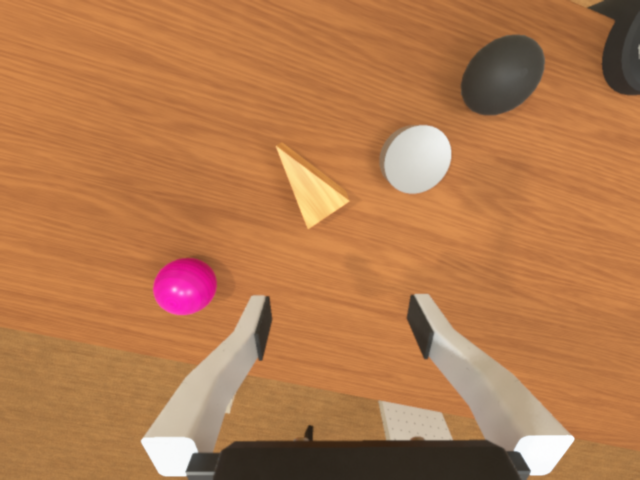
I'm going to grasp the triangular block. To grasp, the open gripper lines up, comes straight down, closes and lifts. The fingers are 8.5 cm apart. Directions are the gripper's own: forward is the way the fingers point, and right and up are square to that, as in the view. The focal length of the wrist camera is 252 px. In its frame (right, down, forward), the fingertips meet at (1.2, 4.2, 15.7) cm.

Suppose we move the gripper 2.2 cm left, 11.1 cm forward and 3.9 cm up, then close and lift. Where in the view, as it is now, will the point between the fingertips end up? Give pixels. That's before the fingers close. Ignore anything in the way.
(309, 197)

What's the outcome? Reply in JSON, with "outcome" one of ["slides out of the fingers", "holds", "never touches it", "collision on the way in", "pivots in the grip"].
{"outcome": "never touches it"}

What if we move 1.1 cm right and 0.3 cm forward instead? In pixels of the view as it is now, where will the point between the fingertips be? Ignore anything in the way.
(356, 304)

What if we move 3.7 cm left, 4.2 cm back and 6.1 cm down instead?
(278, 440)

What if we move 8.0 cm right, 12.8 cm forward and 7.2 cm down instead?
(398, 282)
